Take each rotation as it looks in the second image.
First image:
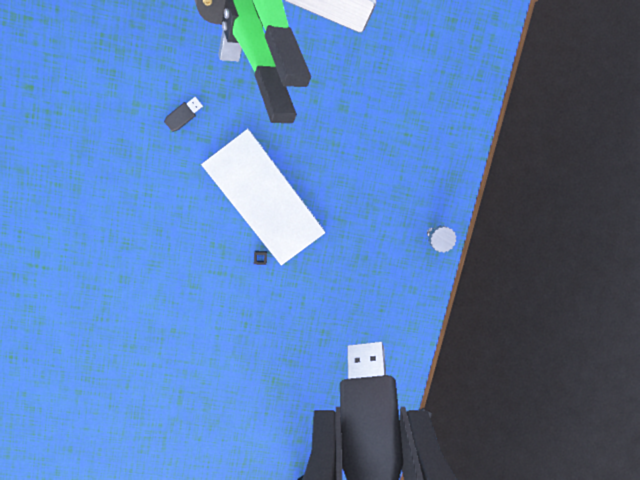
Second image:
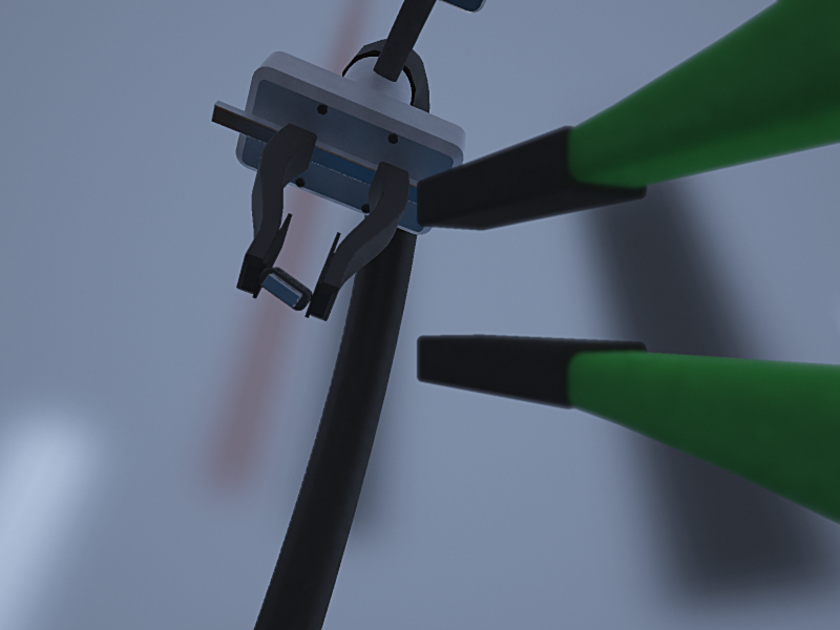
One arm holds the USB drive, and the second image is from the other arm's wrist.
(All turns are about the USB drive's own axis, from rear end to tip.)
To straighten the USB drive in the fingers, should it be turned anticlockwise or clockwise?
Anticlockwise
